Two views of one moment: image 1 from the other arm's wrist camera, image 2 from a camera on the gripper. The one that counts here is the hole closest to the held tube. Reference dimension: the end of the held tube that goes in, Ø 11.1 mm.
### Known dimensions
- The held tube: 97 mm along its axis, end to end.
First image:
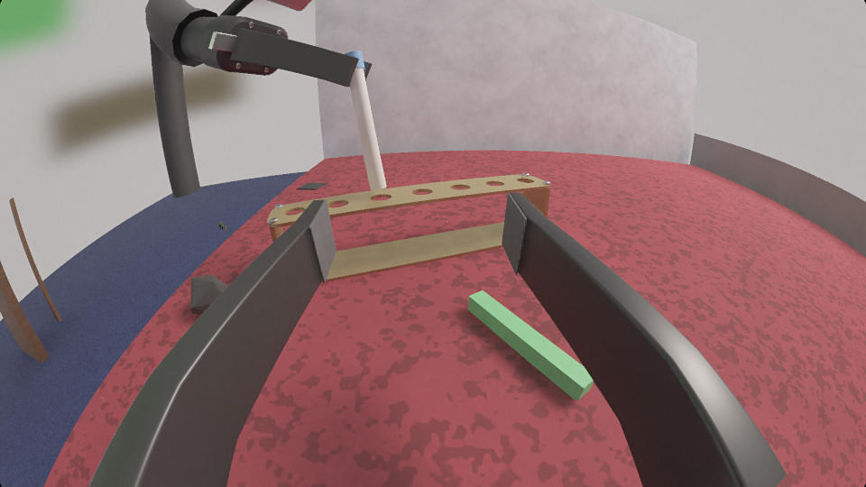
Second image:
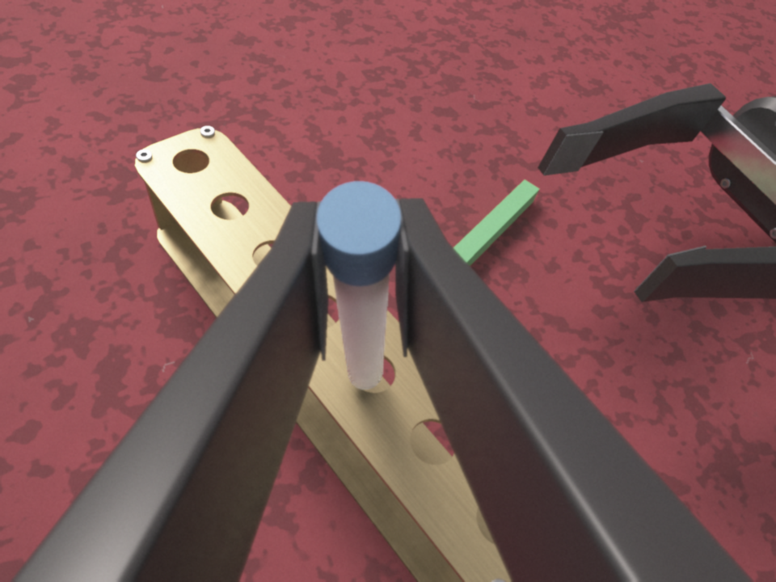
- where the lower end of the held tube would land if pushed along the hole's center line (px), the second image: [363, 379]
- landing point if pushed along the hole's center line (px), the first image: [379, 195]
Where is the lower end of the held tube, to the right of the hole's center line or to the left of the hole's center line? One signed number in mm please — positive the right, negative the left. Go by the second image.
-2.6
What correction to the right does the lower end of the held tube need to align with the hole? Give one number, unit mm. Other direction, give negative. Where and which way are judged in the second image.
+2.6
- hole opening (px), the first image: [380, 197]
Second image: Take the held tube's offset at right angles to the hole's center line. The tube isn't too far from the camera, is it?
No, it isn't.
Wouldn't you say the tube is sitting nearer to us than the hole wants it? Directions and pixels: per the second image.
Yes
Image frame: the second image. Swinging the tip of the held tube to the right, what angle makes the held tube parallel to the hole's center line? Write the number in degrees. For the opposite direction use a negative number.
-3
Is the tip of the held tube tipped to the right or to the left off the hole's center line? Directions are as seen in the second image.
right
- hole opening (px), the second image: [373, 372]
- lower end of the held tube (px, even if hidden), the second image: [365, 373]
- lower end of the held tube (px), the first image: [378, 189]
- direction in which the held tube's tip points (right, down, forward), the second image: [-0.03, 0.39, 0.92]
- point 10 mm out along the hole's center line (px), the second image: [377, 357]
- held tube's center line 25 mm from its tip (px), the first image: [371, 153]
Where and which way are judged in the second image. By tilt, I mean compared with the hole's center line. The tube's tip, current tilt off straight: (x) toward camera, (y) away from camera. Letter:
y
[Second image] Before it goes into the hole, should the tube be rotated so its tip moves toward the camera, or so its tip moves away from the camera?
It should be rotated so its tip moves toward the camera.
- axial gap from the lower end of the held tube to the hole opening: 4.7 mm
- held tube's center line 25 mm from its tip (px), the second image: [364, 350]
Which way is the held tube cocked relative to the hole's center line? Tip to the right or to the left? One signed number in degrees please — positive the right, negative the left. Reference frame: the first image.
+8
